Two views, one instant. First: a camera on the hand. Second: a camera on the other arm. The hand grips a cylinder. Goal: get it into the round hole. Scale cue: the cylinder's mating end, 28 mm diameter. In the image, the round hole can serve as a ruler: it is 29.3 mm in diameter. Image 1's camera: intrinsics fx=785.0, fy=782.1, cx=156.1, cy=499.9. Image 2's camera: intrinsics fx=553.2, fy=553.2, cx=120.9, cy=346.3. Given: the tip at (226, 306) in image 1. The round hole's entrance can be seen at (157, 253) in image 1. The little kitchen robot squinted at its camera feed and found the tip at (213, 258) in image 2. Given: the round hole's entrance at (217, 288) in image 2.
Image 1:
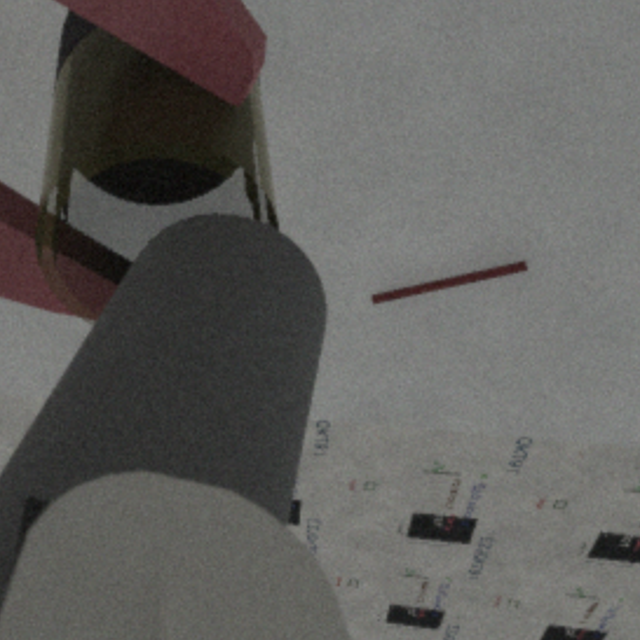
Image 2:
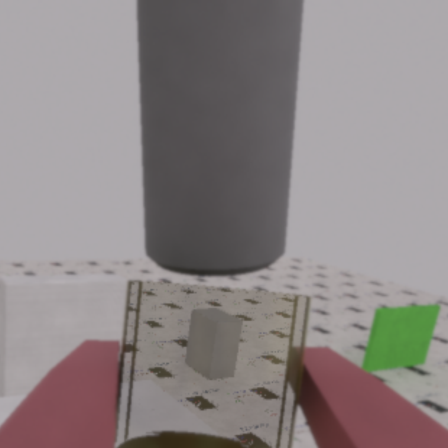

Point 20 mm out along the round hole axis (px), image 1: (158, 359)
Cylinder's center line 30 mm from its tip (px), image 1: (175, 433)
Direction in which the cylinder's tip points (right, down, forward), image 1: [0.25, -0.65, 0.72]
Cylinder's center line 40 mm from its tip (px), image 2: (217, 34)
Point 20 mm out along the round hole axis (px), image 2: (228, 179)
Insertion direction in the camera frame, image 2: [-0.09, 0.99, 0.10]
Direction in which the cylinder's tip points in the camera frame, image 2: [0.05, 0.91, 0.42]
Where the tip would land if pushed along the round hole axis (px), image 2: (210, 288)
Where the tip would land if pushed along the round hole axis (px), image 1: (224, 277)

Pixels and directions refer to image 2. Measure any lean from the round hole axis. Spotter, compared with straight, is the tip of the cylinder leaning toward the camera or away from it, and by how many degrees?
Away from the camera, 20.0°

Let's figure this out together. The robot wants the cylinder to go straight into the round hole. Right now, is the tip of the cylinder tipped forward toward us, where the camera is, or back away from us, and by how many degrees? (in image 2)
Back away from us, 20.0 degrees.

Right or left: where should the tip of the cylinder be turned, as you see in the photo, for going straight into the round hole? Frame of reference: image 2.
left

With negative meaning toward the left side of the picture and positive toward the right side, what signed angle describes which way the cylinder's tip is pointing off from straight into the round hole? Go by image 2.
+4.8°

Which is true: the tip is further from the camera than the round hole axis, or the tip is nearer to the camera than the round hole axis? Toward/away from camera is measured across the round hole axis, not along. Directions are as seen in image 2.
Further

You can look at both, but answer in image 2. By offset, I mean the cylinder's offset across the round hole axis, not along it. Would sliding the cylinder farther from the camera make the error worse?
Yes

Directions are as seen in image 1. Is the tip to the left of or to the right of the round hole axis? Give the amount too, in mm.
Right, 9.2 mm
